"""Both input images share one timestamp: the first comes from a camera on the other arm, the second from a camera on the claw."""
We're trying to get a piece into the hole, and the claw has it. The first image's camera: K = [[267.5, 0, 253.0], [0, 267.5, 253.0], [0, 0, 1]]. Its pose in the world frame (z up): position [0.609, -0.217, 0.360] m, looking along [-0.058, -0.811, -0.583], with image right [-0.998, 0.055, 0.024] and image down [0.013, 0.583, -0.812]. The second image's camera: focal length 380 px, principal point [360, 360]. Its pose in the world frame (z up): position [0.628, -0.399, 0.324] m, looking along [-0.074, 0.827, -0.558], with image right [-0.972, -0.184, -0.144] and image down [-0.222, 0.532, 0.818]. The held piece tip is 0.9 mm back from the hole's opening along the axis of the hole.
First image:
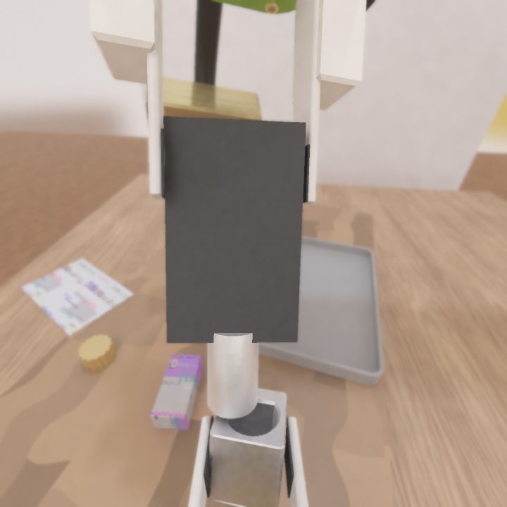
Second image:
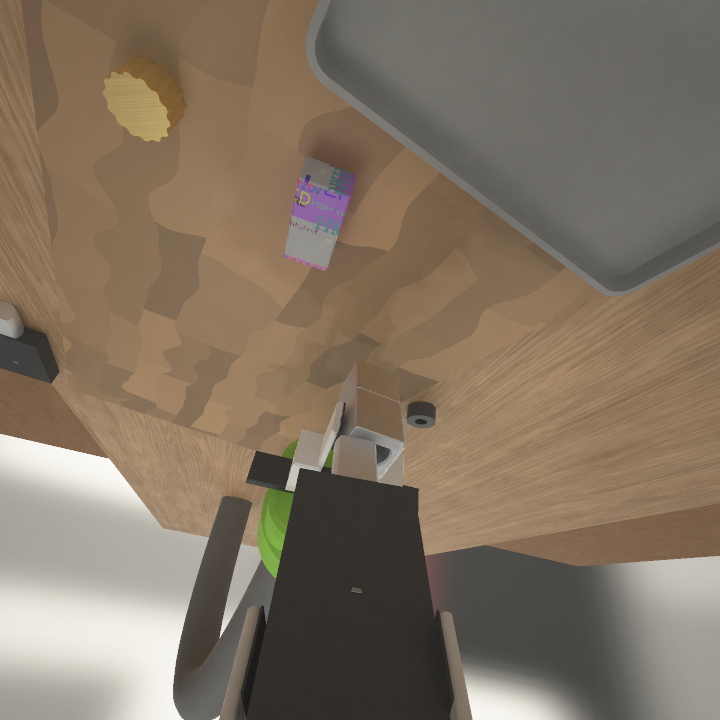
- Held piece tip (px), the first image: [232, 401]
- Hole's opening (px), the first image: [252, 411]
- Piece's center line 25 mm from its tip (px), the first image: [233, 327]
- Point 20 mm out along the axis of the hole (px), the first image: [256, 355]
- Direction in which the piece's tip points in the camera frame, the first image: [-0.02, 0.99, 0.10]
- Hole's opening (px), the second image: [369, 452]
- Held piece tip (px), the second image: [355, 446]
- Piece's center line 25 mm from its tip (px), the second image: [353, 497]
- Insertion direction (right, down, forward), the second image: [0.01, -0.57, 0.82]
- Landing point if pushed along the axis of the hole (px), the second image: [355, 445]
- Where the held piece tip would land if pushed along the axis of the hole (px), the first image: [232, 404]

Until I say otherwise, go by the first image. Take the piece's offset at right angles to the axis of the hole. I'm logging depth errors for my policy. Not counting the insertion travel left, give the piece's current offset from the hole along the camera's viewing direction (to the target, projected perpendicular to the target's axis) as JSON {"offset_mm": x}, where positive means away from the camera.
{"offset_mm": 2.5}

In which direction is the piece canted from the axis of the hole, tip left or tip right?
Right

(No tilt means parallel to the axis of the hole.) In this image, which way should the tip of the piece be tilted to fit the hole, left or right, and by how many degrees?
Left, 2 degrees

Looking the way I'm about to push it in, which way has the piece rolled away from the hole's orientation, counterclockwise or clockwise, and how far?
Counterclockwise, 12°.

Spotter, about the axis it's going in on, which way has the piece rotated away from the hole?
Counterclockwise

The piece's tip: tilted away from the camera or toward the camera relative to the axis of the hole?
Toward

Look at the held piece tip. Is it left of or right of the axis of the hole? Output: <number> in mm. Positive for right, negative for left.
-6.4

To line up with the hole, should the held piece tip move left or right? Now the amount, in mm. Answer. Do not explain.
Right, 6.4 mm
